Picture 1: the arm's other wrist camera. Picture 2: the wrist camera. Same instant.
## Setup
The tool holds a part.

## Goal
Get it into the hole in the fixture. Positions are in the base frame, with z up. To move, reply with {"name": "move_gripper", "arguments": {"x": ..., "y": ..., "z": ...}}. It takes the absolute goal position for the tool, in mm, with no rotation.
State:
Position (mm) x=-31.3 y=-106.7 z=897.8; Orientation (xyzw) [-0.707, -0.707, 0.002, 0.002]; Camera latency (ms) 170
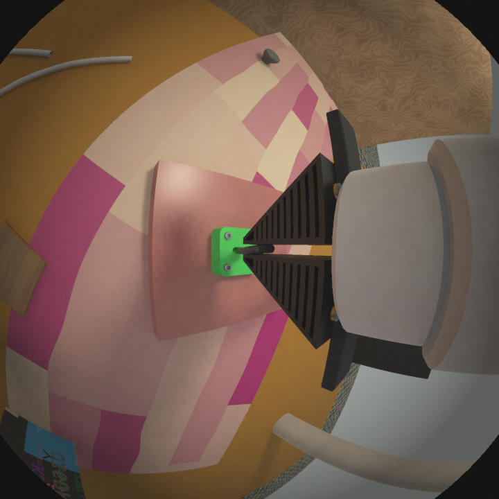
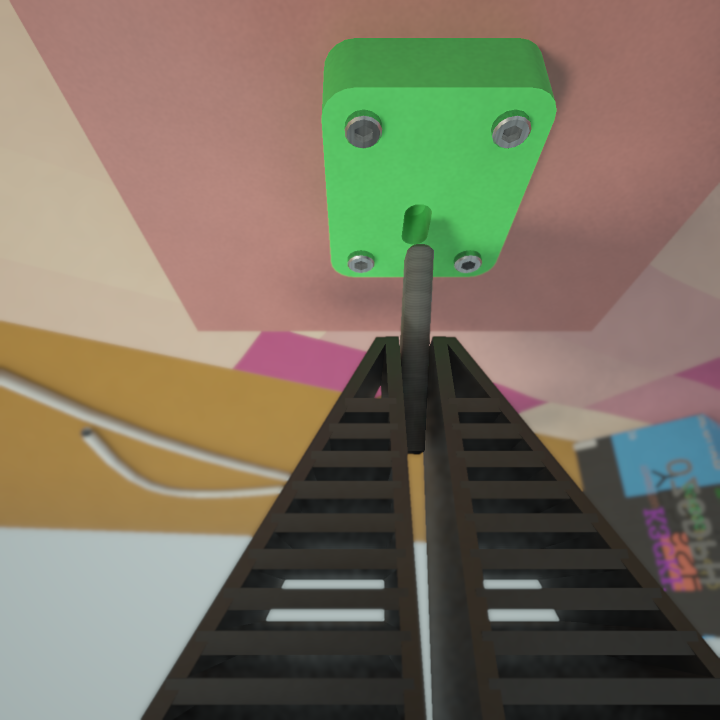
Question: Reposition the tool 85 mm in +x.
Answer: {"name": "move_gripper", "arguments": {"x": 53.7, "y": -106.7, "z": 897.8}}

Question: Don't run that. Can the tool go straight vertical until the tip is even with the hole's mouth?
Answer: {"name": "move_gripper", "arguments": {"x": -31.3, "y": -106.7, "z": 892.0}}

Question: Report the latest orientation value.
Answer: [-0.707, -0.707, 0.002, 0.002]
